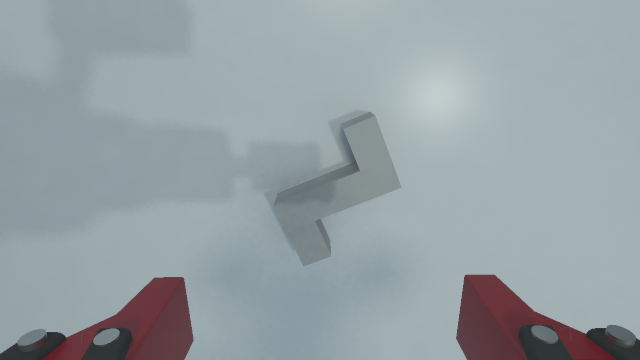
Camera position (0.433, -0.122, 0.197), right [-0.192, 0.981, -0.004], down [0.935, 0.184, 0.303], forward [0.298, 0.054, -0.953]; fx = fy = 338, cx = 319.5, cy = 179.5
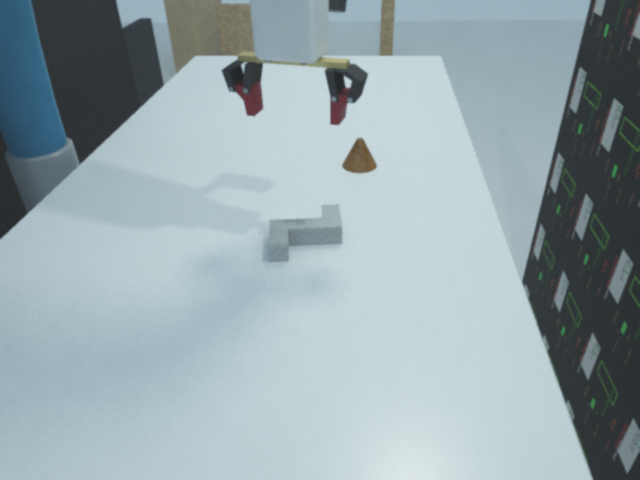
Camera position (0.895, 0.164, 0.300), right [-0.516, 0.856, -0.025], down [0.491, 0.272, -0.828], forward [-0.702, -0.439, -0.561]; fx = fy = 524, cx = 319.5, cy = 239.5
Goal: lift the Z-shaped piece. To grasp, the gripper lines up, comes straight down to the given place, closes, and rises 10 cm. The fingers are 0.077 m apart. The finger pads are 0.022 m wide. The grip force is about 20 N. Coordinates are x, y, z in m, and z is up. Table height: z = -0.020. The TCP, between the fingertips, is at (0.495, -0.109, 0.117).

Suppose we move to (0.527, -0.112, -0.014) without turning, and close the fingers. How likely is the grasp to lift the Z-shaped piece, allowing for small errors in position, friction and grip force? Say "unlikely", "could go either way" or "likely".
likely

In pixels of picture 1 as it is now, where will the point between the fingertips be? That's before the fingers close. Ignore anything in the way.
(310, 219)

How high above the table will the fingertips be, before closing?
0.006 m
